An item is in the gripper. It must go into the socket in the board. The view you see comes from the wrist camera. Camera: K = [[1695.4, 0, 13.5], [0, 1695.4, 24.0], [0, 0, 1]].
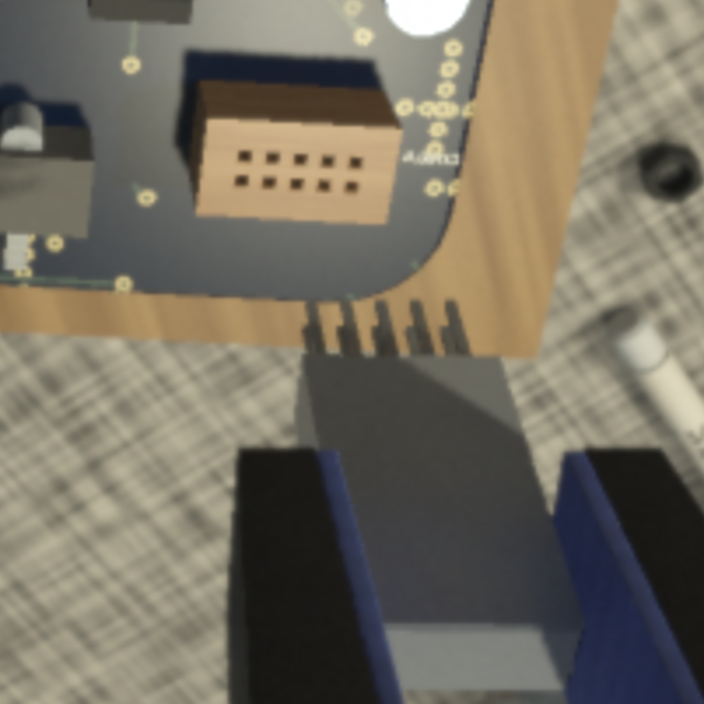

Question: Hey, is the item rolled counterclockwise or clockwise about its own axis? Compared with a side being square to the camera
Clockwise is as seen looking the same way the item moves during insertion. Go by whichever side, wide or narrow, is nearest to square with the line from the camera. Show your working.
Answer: Across its tip, its midline runs from (303, 315) to (452, 316)
Square to the camera, that would run from (304, 331) to (452, 301)
So it's rolled about 17° clockwise
Answer: Clockwise

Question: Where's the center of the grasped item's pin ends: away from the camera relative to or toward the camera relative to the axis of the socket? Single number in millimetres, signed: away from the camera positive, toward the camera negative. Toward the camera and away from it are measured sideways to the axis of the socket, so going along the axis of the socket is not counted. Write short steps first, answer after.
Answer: Tip at (378, 316), socket at (298, 172)
Gap along the axis ≈ 30.6 mm
Pushed straight in, it lands at (311, 122)
Its miss has a component of 43.7 px toward the camera
Scale that way ≈ 9.62 px/mm
Offset = 43.7 / 9.62 = 4.5 mm
Answer: -4.5

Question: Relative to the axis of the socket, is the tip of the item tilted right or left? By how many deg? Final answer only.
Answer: 4° right

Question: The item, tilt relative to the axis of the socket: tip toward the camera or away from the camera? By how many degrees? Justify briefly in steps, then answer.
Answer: Tip at (378, 316)
20 mm back along its center line: (431, 535)
If it were straight, that would be at (440, 497)
The difference has a component of 36.4 px away from the camera
At about 12.35 px/mm, that's 36.4 / 12.35 = 2.9 mm
Its rear end leans asin(2.9 / 20) = 8° that way, so its tip points toward the camera
Answer: 8° toward
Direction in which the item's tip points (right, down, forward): [0.01, -0.55, 0.83]
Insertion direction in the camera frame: [0.00, -0.41, 0.91]
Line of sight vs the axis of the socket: 31°
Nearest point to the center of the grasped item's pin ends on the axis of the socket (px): (360, 373)
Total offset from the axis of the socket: 5.2 mm
